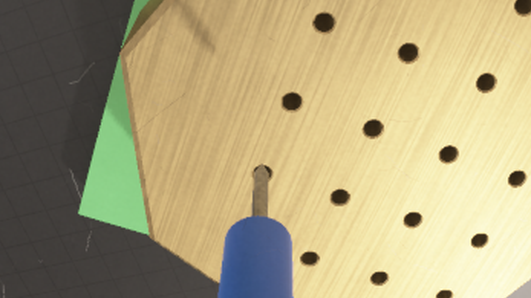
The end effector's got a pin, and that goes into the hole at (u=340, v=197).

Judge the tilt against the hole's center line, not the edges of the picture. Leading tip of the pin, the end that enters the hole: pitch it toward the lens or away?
Toward the lens

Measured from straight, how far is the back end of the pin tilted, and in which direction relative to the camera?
3°, toward the camera

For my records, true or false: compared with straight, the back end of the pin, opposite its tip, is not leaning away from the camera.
True

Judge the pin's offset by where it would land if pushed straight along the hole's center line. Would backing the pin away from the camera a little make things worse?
No

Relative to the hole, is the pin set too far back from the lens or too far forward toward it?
Too far forward toward the lens, 20 mm.

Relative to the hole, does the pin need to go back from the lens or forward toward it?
Back from the lens, 20 mm.

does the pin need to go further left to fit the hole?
no

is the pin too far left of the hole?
yes
